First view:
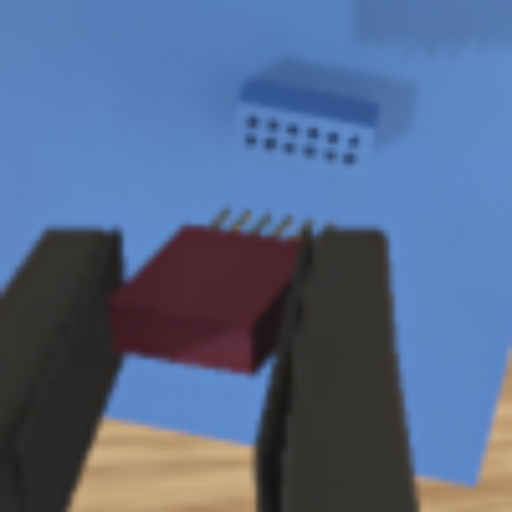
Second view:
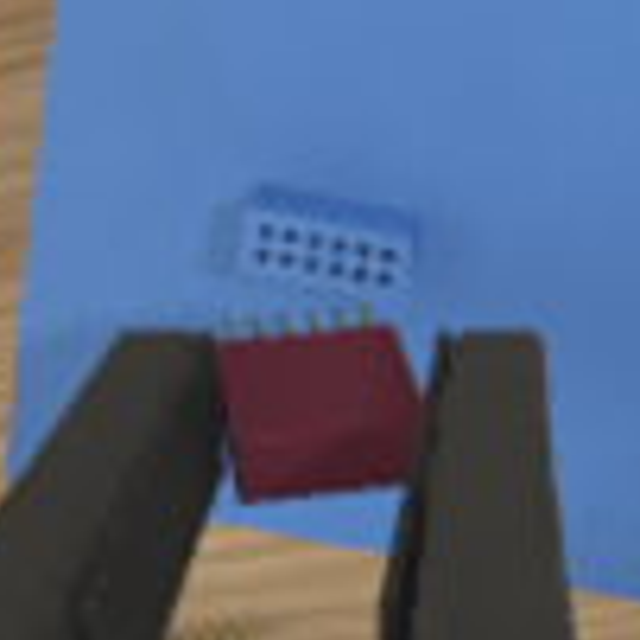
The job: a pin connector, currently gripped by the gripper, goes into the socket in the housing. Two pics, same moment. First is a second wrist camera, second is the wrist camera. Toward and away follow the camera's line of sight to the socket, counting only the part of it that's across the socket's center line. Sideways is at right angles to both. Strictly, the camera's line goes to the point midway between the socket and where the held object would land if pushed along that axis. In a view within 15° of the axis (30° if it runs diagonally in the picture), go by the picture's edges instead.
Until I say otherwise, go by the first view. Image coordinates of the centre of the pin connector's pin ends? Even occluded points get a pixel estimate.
(279, 228)
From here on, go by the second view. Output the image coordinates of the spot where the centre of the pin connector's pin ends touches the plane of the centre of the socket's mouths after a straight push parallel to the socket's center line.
(327, 247)
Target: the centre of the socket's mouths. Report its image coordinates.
(324, 256)
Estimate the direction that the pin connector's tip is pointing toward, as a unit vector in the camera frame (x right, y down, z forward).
[-0.27, -0.37, 0.89]
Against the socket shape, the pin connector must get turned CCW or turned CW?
CW
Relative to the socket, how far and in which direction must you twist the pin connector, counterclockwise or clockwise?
Twist it 12° clockwise.
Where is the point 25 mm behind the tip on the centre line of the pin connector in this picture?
(331, 450)
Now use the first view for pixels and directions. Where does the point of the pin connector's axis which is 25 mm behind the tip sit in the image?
(188, 329)
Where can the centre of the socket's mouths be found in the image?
(301, 141)
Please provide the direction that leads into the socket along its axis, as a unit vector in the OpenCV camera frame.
[0.01, -0.43, 0.90]
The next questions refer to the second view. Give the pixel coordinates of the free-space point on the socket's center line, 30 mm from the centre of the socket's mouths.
(278, 374)
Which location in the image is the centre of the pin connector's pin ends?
(295, 327)
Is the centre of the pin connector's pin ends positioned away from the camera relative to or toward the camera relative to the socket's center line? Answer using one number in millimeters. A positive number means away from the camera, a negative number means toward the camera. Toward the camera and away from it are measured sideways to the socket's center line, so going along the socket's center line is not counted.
-1.0
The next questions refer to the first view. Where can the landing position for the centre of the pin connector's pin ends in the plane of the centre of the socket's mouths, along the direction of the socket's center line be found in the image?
(299, 148)
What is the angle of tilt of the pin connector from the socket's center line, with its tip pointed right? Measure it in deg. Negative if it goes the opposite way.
15
